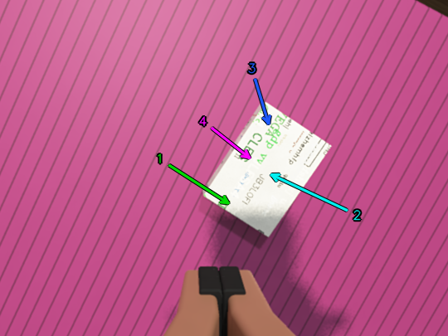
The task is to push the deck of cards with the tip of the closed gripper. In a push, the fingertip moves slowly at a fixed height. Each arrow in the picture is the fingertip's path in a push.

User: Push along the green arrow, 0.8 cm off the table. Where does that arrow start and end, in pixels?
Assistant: From (169, 165) to (228, 202)

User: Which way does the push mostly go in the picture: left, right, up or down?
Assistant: right

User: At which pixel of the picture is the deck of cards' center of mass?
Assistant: (264, 168)

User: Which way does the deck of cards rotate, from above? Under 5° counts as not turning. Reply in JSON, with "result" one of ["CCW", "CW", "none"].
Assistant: {"result": "CCW"}
